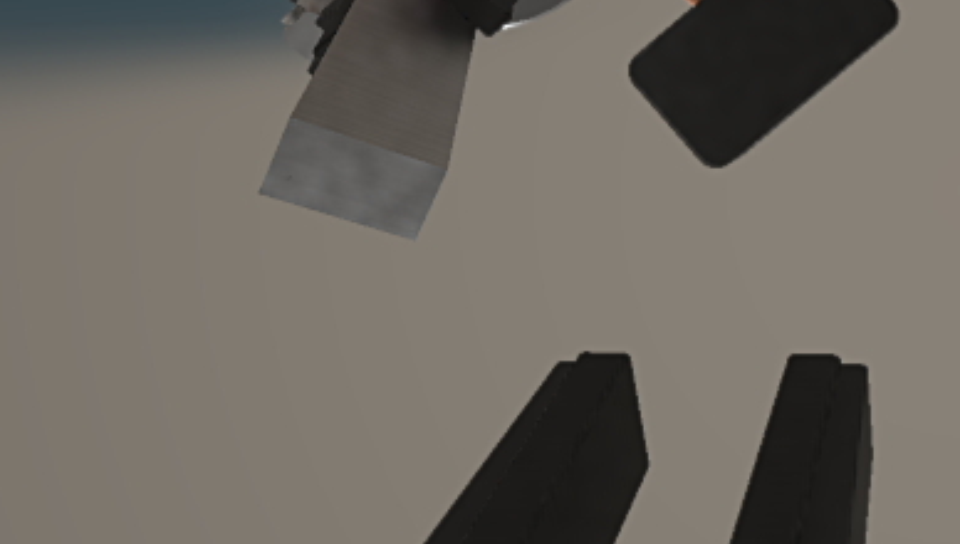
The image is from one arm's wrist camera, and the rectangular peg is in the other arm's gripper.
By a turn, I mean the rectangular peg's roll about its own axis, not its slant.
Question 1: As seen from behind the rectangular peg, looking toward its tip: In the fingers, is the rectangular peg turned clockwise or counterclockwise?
clockwise

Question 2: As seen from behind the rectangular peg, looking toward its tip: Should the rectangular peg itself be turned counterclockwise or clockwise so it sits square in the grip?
counterclockwise
